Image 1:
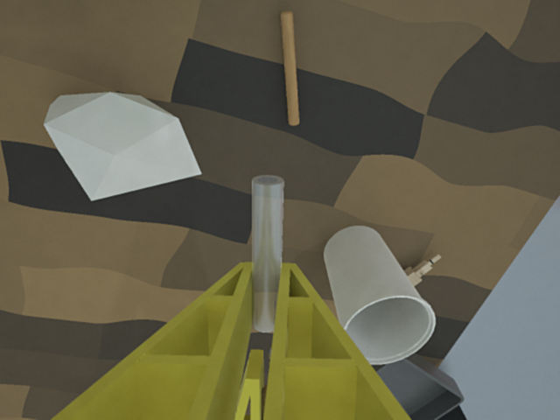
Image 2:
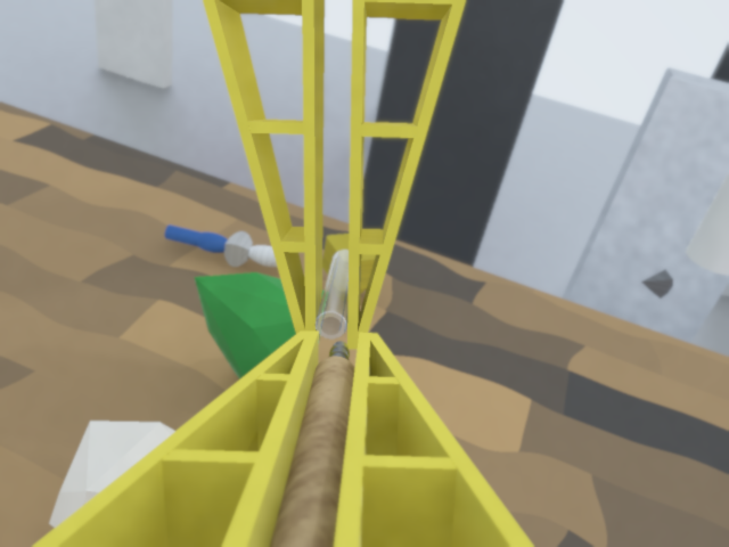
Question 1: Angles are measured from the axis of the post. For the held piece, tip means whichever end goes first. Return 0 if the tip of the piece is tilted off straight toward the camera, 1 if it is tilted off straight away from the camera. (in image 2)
1

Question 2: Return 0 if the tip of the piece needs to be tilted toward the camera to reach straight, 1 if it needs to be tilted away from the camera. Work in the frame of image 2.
0

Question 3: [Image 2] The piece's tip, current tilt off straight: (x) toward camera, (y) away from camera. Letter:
y

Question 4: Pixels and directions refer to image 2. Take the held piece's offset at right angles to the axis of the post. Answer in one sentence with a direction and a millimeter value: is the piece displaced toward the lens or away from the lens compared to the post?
It is displaced 1.7 mm toward the lens.

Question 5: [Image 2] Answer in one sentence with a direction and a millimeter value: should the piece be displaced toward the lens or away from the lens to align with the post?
It should be displaced 1.7 mm away from the lens.

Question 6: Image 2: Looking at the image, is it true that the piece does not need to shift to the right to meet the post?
No

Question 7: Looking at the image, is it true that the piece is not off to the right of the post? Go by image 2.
Yes
